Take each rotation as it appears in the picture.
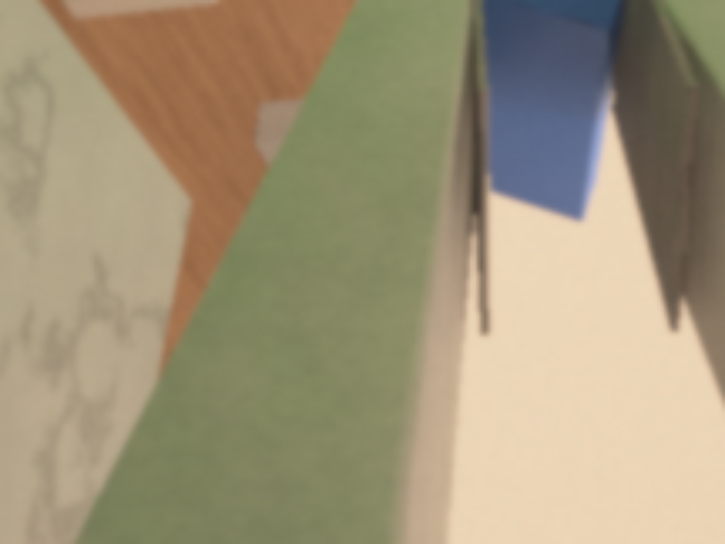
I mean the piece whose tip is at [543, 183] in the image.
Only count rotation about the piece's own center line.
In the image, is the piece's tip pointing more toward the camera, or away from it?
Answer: away
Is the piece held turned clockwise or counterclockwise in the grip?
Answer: clockwise
